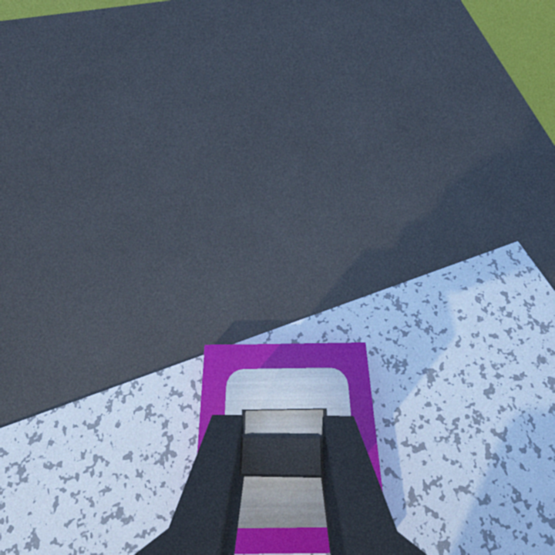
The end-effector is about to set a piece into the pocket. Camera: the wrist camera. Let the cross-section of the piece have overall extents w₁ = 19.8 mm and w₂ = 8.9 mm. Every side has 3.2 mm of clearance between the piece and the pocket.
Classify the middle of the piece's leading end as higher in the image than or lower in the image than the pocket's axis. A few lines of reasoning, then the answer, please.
Leading end at [284, 449], pocket at [284, 436]
Gap along the axis ≈ 0.6 mm
Pushed straight in, it lands at [284, 449]
Its miss has a component of 13.4 px down in the image
Scale that way ≈ 3.74 px/mm
Offset = 13.4 / 3.74 = 3.6 mm
Answer: lower

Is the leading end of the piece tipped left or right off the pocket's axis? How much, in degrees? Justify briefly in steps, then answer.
Leading end at [284, 449]
20 mm back along its center line: [281, 455]
If it were straight, that would be at [285, 455]
The difference has a component of 3.8 px left
At about 4.18 px/mm, that's 3.8 / 4.18 = 0.9 mm
Its tail end leans asin(0.9 / 20) = 3° that way, so its leading end points right
Answer: right, 3 degrees
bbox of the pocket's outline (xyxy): [240, 408, 330, 465]
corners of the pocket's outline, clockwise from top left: [241, 409], [326, 408], [330, 464], [240, 465]
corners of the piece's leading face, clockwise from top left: [254, 435], [315, 435], [316, 464], [253, 463]
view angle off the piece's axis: 4 degrees
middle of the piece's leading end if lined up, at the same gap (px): [284, 436]
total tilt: 3 degrees
